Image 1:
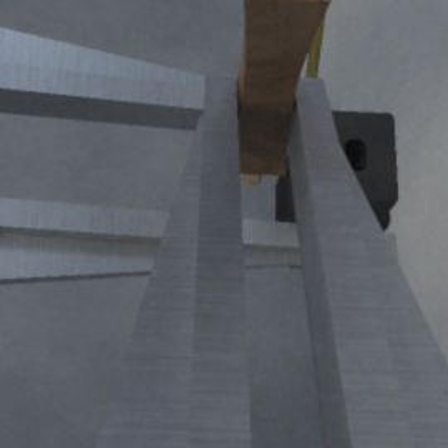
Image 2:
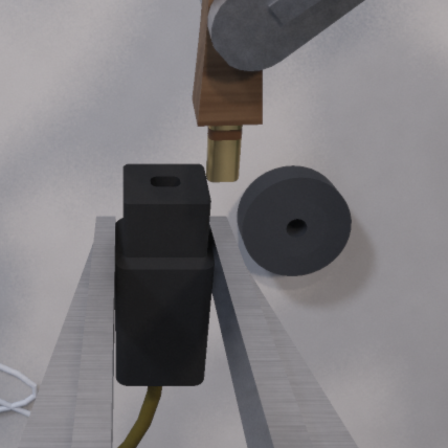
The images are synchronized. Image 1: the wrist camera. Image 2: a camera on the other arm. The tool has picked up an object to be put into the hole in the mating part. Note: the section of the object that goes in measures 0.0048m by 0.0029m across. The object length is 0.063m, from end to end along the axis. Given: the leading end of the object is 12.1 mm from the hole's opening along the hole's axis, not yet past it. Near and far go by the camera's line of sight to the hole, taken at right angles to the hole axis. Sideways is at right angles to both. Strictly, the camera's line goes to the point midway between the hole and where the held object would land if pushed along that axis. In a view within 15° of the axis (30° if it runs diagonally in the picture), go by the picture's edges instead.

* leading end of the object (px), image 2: [222, 177]
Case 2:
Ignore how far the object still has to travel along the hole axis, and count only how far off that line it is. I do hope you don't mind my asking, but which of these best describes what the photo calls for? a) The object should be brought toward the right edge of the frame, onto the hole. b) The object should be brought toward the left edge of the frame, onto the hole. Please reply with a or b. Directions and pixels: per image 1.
a
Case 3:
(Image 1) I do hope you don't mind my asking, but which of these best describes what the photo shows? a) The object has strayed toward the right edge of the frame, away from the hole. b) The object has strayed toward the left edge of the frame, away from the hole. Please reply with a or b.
b
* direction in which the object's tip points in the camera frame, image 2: [0.03, 0.85, 0.53]
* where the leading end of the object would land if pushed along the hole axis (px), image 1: [244, 192]
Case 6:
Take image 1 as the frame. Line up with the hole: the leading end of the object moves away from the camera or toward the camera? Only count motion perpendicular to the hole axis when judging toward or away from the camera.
away
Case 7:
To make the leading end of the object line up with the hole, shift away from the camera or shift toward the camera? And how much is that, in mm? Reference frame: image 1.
away, 13.9 mm
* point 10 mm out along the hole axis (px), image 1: [367, 135]
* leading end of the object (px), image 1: [251, 170]
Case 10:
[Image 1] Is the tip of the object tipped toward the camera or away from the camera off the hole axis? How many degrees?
toward, 1°
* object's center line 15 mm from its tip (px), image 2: [227, 86]
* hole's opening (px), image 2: [165, 181]
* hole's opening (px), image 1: [355, 155]
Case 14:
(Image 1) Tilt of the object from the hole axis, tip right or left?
right
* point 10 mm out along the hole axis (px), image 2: [167, 133]
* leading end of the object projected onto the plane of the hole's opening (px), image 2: [216, 241]
